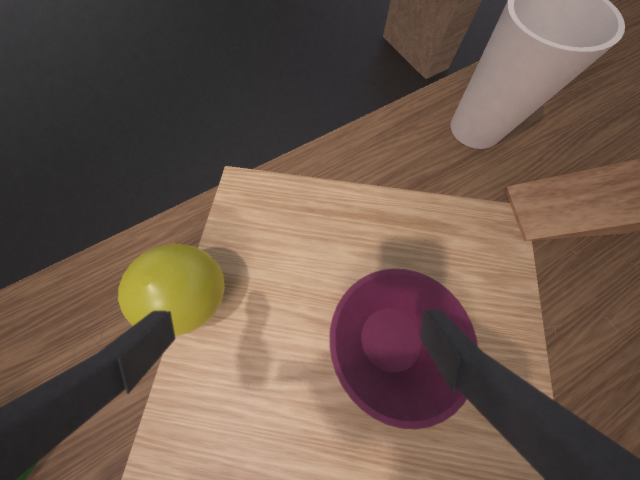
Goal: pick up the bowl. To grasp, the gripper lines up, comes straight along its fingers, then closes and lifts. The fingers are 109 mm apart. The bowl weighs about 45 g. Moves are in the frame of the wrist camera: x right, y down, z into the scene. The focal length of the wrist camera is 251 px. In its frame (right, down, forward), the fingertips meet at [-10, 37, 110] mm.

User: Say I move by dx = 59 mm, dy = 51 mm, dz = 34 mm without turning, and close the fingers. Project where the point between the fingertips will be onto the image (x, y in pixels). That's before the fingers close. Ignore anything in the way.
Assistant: [405, 393]

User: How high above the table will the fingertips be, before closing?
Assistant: 22 mm

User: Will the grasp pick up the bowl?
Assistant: No

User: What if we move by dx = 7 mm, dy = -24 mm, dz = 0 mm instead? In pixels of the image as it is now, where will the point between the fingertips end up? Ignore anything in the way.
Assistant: [314, 270]

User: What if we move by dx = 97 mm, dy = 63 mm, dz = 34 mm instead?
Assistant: [471, 414]

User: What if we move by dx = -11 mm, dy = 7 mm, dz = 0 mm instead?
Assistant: [272, 340]

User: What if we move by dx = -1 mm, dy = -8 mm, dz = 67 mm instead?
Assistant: [304, 281]
